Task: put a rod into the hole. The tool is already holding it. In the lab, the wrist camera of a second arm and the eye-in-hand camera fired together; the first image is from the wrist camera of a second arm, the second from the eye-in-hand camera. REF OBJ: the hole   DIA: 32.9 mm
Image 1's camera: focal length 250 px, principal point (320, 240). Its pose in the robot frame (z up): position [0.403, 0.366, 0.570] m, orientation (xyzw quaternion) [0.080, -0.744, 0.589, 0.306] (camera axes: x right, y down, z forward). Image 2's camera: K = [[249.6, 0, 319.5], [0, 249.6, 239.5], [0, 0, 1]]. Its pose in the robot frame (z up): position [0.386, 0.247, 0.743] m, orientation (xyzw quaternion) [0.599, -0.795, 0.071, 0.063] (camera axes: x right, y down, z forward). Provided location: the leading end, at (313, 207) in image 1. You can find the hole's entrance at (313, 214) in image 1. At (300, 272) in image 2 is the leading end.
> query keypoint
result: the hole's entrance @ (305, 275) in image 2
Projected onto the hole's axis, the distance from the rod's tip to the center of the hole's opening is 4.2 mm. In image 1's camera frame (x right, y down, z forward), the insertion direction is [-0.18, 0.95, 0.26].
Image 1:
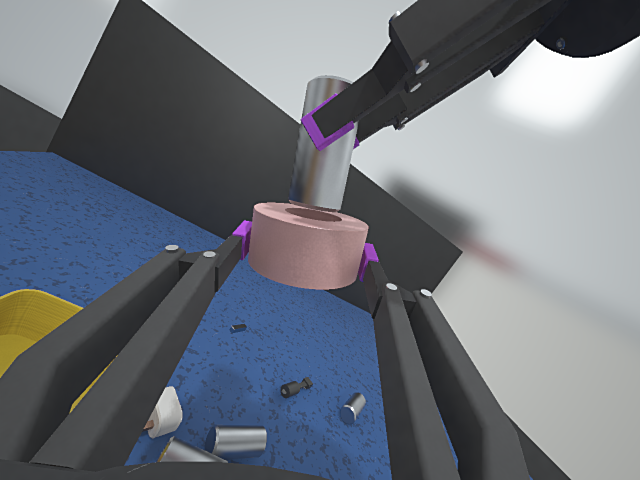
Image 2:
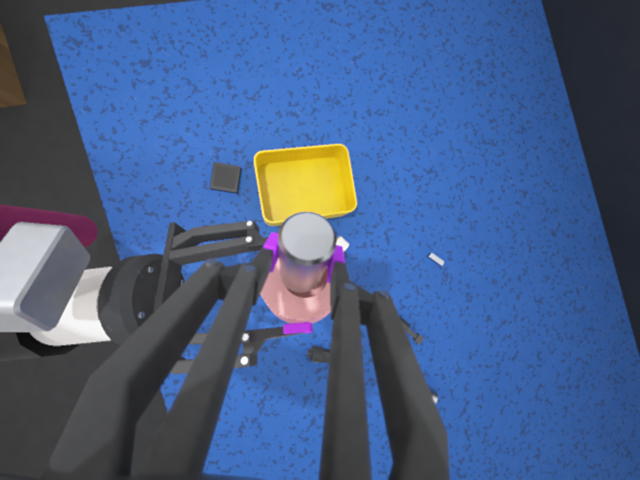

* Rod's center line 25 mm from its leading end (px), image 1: (322, 161)
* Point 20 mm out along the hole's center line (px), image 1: (320, 178)
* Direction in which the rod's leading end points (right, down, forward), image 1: [-0.19, 0.96, 0.19]
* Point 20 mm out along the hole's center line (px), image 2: (305, 266)
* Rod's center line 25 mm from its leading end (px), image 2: (303, 260)
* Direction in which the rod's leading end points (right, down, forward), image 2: [-0.13, 0.41, 0.90]
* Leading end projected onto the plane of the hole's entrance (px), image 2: (301, 274)
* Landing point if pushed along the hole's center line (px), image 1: (312, 214)

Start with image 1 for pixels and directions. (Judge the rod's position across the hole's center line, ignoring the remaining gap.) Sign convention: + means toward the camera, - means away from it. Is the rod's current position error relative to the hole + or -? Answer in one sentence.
The error is +.

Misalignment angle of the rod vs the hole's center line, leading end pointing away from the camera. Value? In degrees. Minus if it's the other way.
-4

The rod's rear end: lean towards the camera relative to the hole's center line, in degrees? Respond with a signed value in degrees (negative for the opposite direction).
-4
